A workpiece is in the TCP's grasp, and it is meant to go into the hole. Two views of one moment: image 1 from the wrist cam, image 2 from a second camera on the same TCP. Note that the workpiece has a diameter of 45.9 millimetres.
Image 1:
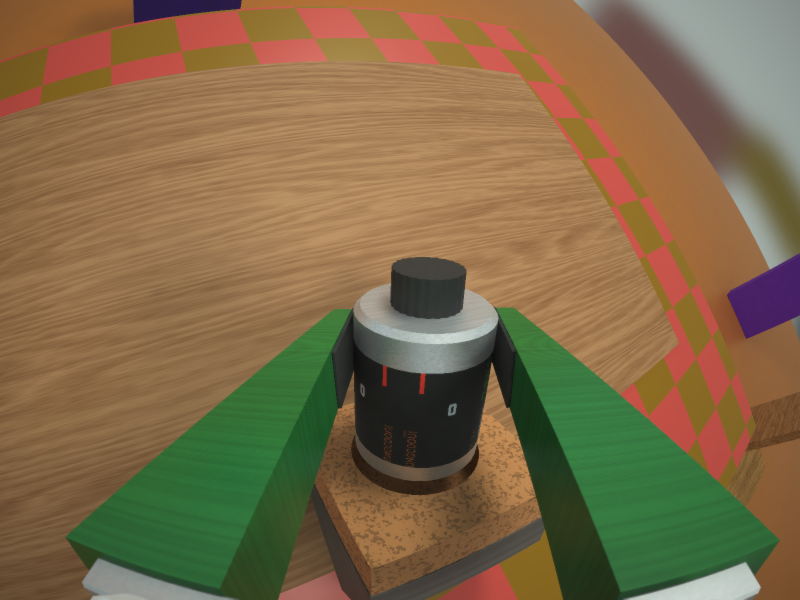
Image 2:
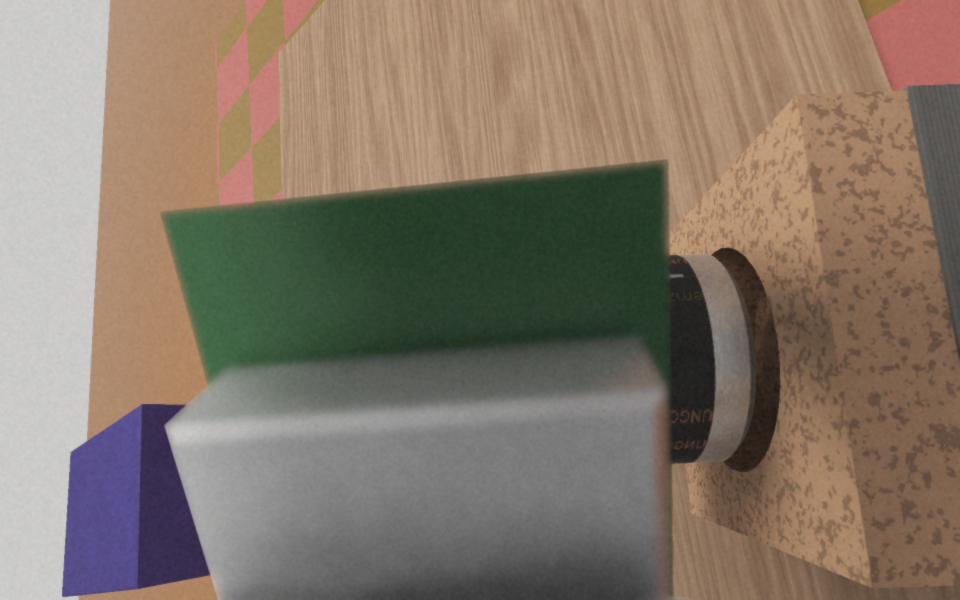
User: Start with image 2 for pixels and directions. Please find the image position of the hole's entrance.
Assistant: (726, 357)
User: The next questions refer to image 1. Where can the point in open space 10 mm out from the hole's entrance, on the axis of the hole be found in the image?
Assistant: (417, 427)
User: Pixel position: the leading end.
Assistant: (415, 441)
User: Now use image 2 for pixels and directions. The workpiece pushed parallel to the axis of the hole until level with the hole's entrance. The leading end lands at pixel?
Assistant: (724, 355)
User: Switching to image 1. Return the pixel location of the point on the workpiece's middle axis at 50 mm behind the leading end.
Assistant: (425, 323)
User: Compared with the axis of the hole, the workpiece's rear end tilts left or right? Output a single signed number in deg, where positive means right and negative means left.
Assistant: 0
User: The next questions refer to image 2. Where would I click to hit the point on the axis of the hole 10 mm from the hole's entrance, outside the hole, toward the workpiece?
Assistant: (681, 359)
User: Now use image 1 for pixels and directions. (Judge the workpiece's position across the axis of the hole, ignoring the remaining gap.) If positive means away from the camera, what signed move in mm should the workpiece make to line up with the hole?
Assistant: -1.2 mm
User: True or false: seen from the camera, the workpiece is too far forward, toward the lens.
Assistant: False
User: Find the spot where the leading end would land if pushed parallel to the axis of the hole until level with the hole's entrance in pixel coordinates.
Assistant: (415, 445)
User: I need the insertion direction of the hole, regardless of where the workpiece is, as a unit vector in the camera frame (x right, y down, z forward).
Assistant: [-0.04, 0.92, 0.38]
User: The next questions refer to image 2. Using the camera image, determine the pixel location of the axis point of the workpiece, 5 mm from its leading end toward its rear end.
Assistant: (692, 356)
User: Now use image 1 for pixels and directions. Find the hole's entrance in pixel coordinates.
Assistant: (415, 447)
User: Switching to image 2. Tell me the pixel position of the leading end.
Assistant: (714, 356)
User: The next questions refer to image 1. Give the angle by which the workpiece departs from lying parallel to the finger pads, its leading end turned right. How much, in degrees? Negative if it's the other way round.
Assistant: -4
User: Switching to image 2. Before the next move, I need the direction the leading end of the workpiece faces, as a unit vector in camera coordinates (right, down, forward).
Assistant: [1.00, -0.04, 0.00]
